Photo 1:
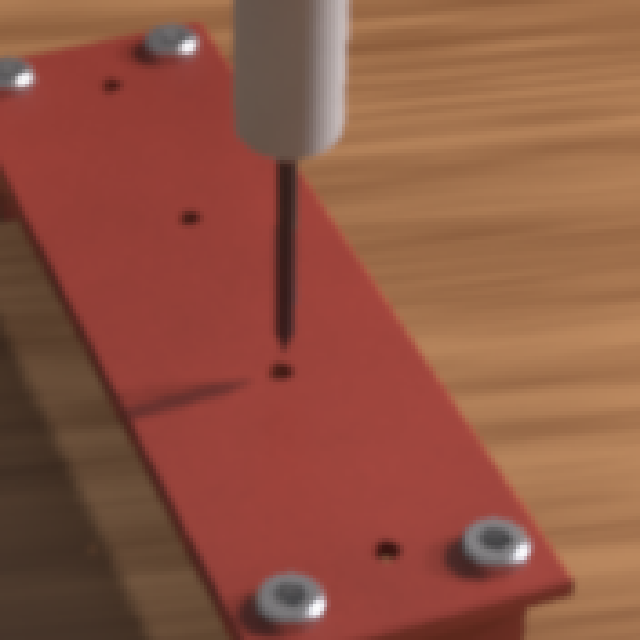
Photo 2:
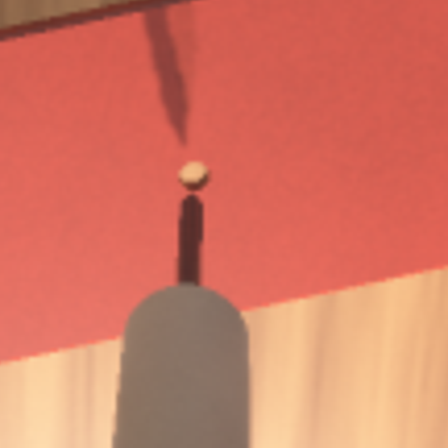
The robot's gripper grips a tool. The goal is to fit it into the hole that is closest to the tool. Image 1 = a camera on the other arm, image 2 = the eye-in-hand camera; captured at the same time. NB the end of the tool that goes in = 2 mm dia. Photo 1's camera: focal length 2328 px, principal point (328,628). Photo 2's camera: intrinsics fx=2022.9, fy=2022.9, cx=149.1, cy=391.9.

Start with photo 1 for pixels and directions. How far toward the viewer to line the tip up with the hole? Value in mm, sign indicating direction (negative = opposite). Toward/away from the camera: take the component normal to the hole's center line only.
-0.5

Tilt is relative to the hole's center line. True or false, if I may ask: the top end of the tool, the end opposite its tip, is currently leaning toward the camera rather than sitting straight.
True

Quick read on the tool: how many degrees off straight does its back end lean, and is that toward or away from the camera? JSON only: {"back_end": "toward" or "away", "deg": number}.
{"back_end": "toward", "deg": 8}
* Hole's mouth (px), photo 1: (279,371)
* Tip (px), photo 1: (284,351)
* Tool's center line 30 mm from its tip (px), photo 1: (288,115)
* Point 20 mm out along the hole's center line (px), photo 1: (277,202)
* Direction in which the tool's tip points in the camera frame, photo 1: [-0.03, 0.59, 0.81]
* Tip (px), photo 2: (192,193)
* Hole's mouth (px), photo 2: (194,177)
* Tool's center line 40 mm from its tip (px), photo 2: (183,410)
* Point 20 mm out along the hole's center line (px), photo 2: (227,271)
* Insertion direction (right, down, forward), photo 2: [-0.11, -0.47, 0.87]
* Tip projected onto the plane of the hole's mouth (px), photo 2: (187,180)
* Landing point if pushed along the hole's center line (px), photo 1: (284,374)

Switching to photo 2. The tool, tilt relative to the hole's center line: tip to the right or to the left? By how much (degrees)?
Right, 8 degrees
